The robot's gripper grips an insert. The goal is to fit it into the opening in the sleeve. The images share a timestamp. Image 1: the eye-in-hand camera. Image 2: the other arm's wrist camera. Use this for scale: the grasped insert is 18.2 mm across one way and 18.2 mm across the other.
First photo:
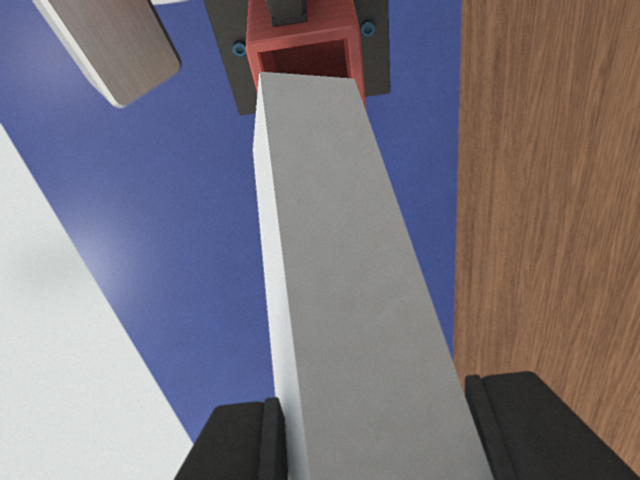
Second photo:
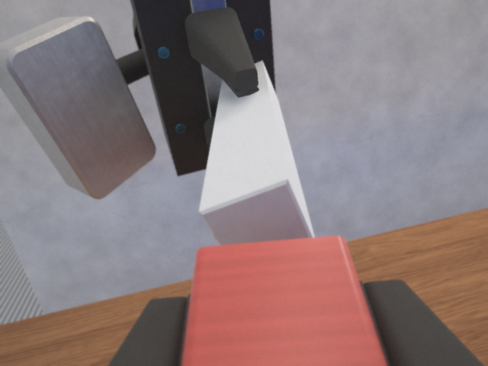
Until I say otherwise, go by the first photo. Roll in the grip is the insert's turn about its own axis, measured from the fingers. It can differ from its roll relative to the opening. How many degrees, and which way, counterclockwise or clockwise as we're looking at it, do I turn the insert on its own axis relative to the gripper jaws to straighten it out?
17 degrees counterclockwise
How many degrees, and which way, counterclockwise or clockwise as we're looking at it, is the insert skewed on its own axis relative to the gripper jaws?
17 degrees clockwise
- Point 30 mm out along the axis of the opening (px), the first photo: (317, 179)
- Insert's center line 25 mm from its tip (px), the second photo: (256, 172)
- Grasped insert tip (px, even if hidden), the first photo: (301, 114)
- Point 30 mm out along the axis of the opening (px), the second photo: (264, 188)
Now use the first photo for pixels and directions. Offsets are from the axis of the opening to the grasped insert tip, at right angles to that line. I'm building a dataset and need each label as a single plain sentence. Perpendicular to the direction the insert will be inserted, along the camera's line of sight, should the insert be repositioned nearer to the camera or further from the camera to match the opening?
It should be repositioned further from the camera.
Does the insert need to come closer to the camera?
No.
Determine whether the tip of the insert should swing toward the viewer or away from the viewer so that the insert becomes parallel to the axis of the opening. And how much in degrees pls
Toward, 1°
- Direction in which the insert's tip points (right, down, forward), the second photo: [0.01, 0.50, -0.86]
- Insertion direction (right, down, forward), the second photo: [0.01, 0.58, -0.82]
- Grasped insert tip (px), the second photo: (260, 233)
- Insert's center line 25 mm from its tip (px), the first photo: (318, 201)
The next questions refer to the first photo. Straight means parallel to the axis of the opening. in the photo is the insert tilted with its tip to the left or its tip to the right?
left
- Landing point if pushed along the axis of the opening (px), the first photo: (299, 80)
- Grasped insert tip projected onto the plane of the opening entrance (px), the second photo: (263, 281)
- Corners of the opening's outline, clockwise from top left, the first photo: (259, 53), (347, 39), (354, 113), (277, 125)
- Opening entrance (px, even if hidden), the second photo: (273, 289)
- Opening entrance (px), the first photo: (310, 85)
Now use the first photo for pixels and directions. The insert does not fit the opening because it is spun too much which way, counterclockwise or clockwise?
clockwise
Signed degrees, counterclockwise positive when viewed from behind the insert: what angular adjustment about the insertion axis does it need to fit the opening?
+17
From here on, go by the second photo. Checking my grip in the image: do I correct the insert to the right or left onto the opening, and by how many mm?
Right, 1.6 mm
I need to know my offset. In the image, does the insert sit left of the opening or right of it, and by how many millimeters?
Left of it, 1.6 mm
